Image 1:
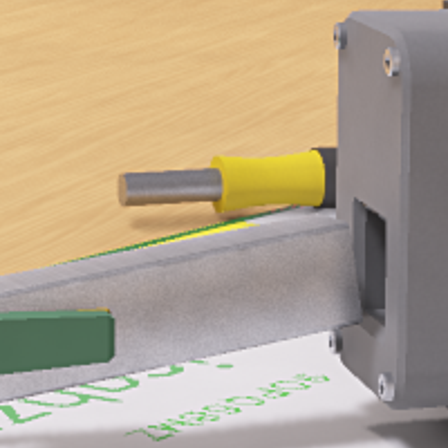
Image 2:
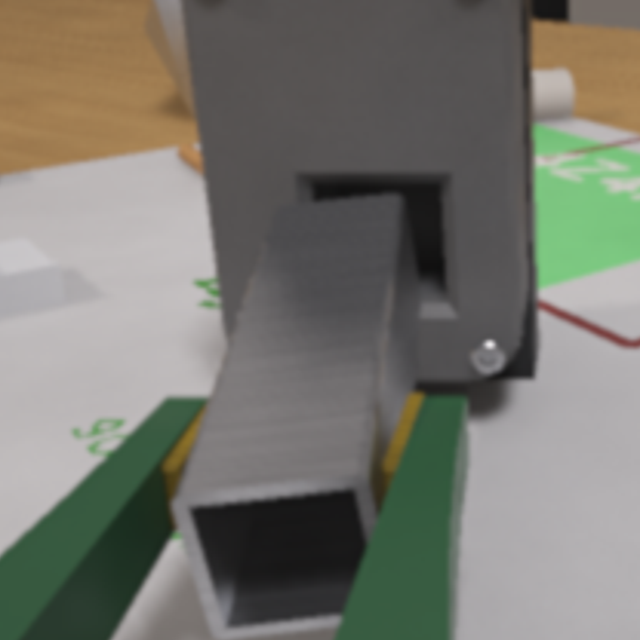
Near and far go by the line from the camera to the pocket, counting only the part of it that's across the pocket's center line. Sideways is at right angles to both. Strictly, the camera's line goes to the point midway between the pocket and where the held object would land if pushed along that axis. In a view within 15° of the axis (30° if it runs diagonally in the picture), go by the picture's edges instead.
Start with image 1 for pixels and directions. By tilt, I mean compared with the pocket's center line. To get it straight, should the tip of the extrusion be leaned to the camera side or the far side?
Lean it 4° to the camera side.
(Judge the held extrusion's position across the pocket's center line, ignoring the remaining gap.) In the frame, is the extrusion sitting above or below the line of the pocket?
Above
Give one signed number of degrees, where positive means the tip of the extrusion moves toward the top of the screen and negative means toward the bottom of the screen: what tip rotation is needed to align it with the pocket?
-8
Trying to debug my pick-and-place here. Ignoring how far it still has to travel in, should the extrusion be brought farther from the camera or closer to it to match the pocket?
Closer
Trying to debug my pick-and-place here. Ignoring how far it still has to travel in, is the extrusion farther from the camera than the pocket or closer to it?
Farther
